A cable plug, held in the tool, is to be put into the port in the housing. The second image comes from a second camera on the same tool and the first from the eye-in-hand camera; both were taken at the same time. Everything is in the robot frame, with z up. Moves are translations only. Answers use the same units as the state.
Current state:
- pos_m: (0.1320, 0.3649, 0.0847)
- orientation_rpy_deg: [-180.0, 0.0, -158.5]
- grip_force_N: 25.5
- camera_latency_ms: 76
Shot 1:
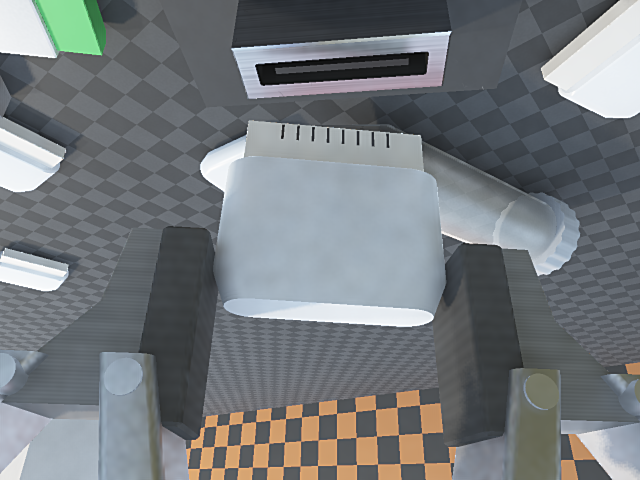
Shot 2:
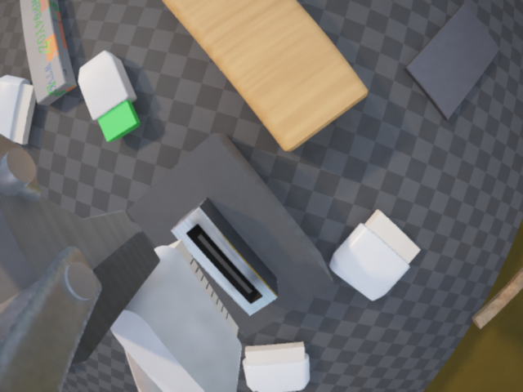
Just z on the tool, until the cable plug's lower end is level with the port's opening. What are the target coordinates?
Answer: (0.1320, 0.3649, 0.0720)

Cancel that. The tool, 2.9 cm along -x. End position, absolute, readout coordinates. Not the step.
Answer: (0.1030, 0.3649, 0.0847)
